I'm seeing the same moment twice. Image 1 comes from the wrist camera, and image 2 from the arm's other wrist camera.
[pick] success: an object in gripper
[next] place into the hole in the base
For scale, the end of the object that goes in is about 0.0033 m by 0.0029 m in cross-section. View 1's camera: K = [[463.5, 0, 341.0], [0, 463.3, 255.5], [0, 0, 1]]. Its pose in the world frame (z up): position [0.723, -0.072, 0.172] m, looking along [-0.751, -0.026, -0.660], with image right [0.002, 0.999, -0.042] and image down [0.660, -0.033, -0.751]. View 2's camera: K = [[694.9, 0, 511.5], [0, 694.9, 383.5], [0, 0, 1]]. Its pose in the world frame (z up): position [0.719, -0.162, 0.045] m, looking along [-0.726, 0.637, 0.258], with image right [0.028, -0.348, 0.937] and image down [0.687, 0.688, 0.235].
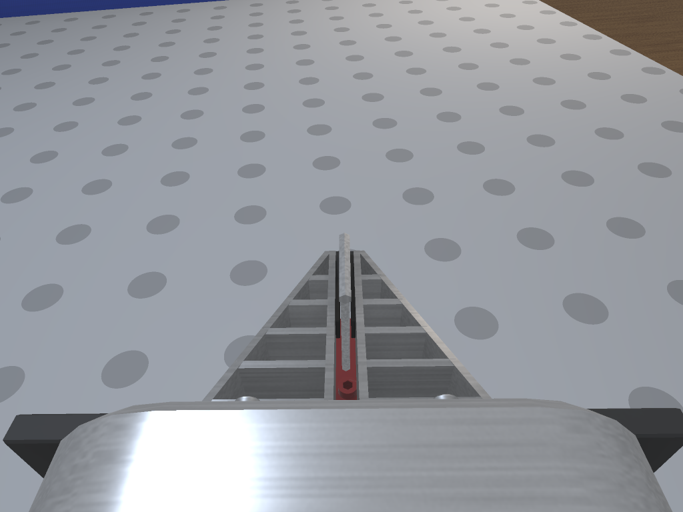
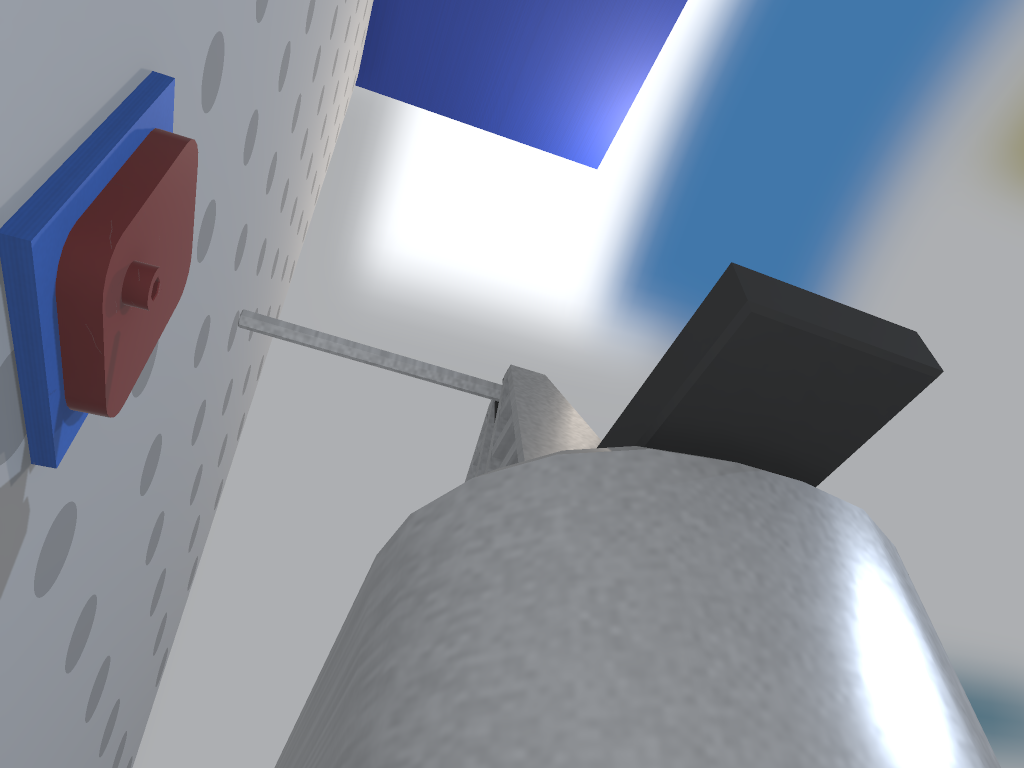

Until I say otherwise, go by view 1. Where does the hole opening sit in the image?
(347, 384)
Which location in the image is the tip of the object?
(346, 367)
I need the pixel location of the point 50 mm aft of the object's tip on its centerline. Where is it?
(344, 270)
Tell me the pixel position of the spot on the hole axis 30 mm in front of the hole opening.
(344, 336)
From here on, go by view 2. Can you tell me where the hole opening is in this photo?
(155, 289)
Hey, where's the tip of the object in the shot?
(240, 318)
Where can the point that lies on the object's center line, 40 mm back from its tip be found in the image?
(457, 380)
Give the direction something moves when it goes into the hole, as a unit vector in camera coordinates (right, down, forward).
[-0.94, -0.24, -0.26]
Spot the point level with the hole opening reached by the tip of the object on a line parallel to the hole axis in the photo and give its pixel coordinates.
(151, 295)
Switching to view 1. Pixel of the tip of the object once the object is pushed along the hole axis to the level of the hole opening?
(347, 389)
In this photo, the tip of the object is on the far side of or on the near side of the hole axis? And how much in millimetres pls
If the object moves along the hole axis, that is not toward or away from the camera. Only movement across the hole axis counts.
Near side, 2.1 mm
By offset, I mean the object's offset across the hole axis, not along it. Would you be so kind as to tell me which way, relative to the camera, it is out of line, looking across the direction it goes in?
Toward the camera
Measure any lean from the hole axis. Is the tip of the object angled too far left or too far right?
Too far left
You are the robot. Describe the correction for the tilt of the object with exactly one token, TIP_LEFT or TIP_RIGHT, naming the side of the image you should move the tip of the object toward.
TIP_RIGHT
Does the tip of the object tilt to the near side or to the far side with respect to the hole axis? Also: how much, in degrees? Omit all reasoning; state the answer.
Far side, 2 degrees
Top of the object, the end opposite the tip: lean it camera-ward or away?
Away
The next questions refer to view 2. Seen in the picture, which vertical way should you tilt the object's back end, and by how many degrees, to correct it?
Up, 2°
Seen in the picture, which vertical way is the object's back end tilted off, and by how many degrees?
Down, 2°
